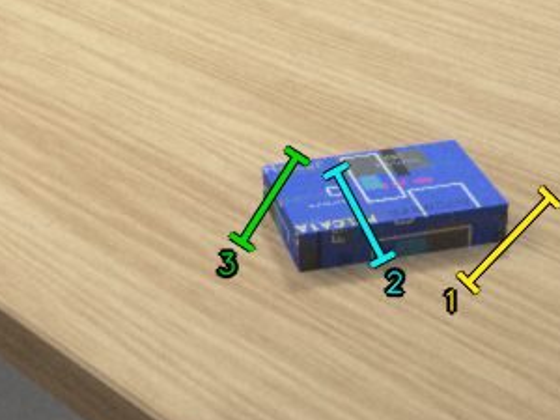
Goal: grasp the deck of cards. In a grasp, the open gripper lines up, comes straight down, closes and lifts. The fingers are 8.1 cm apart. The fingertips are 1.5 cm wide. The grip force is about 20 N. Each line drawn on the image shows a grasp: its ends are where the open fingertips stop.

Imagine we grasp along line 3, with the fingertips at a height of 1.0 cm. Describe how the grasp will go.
It slips out as the fingers close.
